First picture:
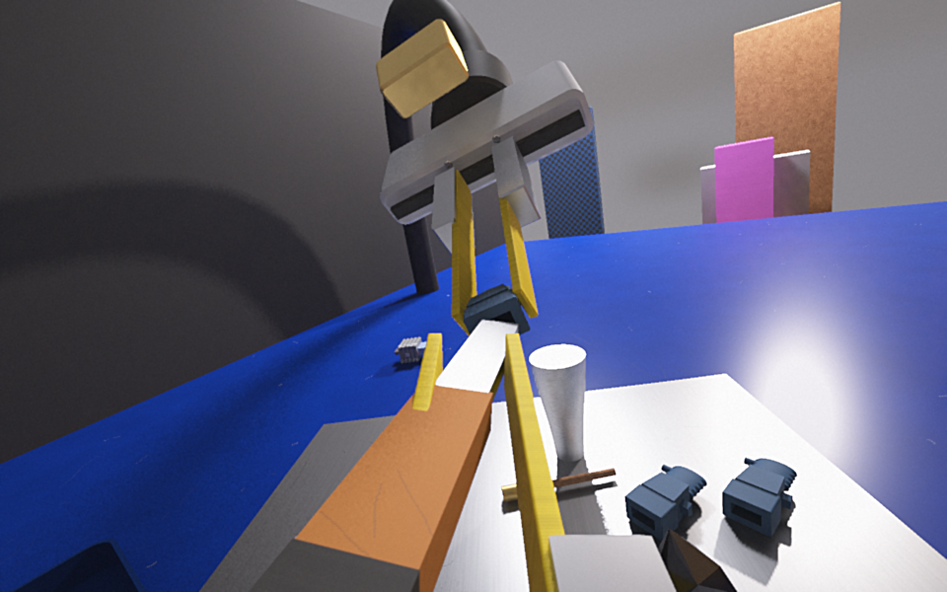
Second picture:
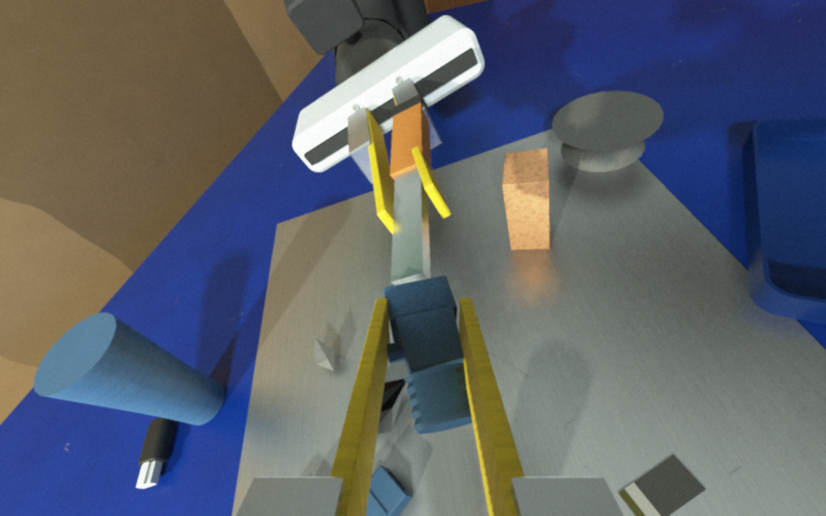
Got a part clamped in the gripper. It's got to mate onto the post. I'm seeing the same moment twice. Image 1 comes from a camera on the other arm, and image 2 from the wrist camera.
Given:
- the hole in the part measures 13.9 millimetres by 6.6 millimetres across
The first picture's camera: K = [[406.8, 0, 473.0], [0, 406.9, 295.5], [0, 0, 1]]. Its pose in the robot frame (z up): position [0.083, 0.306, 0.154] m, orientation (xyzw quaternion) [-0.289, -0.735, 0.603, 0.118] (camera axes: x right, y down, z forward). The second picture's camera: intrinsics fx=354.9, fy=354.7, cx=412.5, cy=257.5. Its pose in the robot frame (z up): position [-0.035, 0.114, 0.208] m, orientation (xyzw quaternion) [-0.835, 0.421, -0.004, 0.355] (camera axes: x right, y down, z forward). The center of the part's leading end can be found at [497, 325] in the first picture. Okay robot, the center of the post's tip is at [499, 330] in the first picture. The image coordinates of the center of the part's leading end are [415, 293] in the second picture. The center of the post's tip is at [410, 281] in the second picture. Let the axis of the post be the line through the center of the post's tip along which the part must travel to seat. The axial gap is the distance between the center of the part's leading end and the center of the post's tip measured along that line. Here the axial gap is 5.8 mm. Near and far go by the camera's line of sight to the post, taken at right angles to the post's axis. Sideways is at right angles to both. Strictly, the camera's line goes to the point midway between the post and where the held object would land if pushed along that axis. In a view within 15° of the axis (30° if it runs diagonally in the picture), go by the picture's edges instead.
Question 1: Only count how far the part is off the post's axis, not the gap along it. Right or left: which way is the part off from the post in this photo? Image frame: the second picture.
It's off to the right.
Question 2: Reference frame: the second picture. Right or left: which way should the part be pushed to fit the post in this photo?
It should be pushed to the left.
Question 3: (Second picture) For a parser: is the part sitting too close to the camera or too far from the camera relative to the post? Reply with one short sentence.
It is too close to the camera.
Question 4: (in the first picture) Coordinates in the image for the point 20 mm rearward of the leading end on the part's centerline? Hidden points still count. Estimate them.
[494, 310]
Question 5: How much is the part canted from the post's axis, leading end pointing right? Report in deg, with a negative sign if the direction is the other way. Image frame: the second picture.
-12
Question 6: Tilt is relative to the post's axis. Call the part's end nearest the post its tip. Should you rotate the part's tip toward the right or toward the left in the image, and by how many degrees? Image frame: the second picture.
Toward the right, 12°
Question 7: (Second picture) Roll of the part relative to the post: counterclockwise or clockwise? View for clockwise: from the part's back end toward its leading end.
clockwise
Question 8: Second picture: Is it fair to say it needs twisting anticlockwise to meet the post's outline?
Yes
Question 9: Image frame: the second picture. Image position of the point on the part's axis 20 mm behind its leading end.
[429, 341]
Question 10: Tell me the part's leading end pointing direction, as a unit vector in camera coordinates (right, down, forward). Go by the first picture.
[0.00, 0.25, -0.97]
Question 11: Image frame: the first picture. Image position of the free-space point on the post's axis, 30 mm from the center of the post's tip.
[511, 309]
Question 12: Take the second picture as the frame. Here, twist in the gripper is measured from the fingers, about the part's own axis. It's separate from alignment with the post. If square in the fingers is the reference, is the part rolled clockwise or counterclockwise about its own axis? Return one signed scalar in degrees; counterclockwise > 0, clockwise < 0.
1
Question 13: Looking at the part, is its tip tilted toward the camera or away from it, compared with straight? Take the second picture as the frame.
away
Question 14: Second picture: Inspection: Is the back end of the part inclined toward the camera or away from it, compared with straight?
The back end is inclined 7° toward the camera.
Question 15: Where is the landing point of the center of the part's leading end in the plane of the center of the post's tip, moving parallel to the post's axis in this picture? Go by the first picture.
[494, 329]
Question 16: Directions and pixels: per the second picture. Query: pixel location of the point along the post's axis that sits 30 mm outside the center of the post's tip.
[410, 359]
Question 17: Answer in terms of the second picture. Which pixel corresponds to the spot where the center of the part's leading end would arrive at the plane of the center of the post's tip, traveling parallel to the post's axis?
[415, 280]
